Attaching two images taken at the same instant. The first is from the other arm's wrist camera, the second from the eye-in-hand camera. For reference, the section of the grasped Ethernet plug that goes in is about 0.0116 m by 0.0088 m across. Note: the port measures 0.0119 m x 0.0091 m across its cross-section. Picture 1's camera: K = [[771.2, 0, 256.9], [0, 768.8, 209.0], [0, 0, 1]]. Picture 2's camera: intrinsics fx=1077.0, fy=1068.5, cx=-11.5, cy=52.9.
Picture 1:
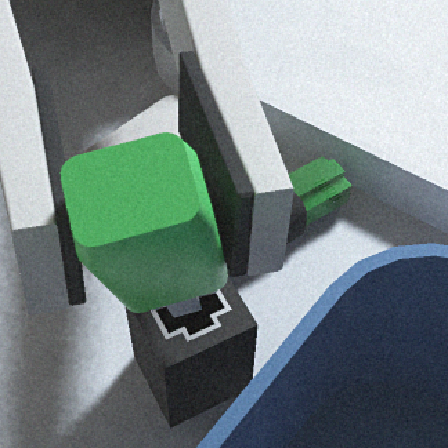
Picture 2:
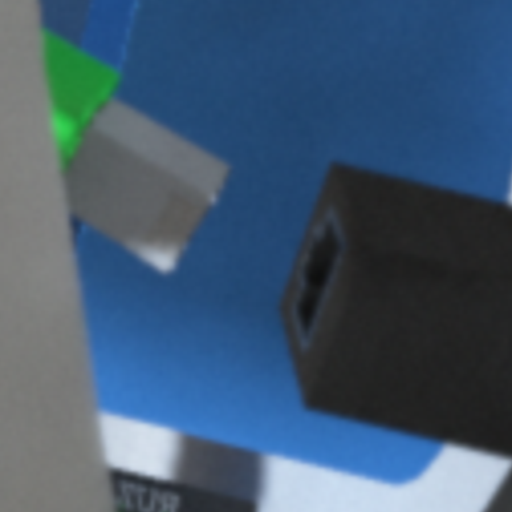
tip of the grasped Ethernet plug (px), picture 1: (180, 283)
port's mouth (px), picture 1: (189, 306)
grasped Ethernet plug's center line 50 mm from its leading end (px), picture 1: (130, 190)
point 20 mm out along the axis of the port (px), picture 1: (186, 247)
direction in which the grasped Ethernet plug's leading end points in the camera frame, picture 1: [0.02, 0.30, 0.95]
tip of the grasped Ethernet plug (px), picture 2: (200, 220)
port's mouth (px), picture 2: (318, 279)
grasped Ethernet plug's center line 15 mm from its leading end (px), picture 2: (79, 148)
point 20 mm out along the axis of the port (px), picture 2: (132, 233)
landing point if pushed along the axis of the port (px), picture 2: (321, 250)
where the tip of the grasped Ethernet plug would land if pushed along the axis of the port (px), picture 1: (182, 320)

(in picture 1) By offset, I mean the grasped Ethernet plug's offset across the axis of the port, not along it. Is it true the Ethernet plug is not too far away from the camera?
Yes

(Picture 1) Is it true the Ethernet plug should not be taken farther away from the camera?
No

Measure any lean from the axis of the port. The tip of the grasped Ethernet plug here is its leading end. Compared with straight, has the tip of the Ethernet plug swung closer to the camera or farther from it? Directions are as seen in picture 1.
farther

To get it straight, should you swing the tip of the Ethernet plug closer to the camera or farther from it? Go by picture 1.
closer

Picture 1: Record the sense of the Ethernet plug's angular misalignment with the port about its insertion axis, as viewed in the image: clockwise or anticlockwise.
clockwise

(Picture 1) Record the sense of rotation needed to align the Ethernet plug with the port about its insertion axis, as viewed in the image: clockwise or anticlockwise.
anticlockwise

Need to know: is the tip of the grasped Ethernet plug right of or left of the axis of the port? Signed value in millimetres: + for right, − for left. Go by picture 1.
-1.3

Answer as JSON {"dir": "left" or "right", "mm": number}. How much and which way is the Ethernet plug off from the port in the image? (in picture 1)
{"dir": "left", "mm": 1.3}

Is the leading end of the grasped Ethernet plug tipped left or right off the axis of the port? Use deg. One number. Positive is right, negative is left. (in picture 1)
5

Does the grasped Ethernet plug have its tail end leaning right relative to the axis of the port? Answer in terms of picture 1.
no
